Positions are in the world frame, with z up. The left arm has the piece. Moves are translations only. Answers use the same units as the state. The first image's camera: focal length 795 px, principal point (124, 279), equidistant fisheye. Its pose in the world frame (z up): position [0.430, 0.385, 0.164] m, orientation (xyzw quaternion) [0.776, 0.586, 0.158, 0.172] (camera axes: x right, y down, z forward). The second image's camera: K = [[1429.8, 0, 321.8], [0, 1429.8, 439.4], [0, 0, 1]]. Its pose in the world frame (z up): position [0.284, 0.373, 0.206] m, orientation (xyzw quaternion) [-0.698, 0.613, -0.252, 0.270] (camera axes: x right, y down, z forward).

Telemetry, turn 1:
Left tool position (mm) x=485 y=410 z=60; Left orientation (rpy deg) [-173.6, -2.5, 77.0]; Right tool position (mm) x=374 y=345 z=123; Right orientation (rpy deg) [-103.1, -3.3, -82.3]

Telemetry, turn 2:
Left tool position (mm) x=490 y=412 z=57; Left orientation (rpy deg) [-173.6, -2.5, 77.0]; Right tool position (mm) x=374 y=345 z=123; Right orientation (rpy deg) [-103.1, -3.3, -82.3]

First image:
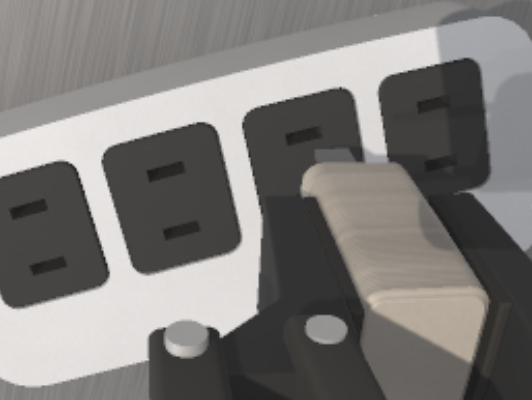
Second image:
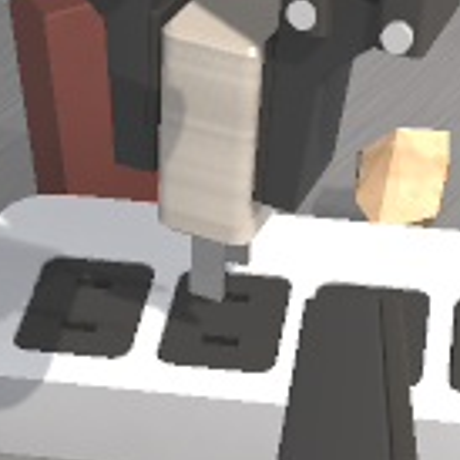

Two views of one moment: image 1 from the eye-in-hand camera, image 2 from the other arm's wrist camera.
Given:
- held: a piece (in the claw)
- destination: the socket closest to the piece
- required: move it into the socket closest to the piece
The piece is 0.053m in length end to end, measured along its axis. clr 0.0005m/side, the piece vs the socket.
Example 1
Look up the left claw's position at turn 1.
x=485 y=410 z=60
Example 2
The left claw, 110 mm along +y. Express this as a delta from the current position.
x=0 y=110 z=0
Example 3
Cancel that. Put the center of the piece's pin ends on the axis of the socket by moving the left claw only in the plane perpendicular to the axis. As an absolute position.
x=490 y=411 z=57
